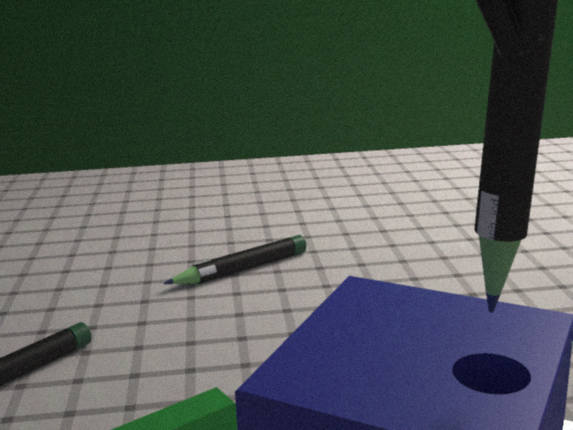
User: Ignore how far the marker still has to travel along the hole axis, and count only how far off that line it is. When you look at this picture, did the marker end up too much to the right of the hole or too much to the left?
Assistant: left

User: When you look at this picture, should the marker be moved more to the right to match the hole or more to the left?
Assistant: right

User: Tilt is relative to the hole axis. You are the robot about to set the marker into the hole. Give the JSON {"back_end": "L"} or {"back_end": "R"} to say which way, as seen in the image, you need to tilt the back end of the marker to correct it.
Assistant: {"back_end": "L"}
